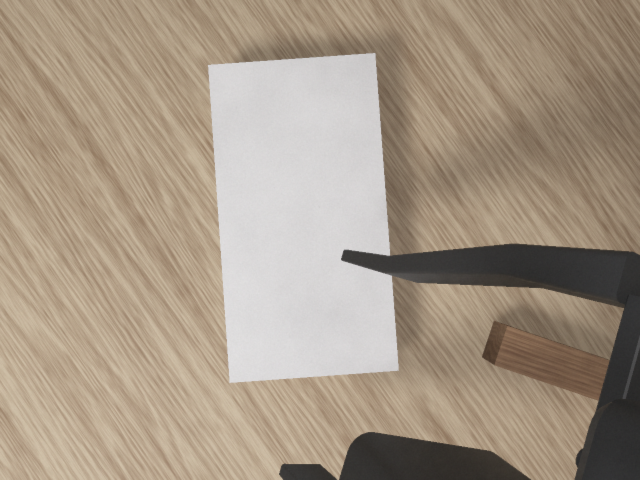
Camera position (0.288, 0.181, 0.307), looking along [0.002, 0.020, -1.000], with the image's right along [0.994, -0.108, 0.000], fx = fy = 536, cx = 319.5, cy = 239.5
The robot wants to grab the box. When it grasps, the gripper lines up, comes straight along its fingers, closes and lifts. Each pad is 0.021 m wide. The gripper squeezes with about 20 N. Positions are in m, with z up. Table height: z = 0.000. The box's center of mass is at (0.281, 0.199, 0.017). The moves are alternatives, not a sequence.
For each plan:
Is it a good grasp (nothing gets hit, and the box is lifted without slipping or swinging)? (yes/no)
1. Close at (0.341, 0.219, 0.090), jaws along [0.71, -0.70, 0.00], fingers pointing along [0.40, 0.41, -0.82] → no
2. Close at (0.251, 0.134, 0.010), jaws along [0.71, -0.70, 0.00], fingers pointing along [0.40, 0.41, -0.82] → no
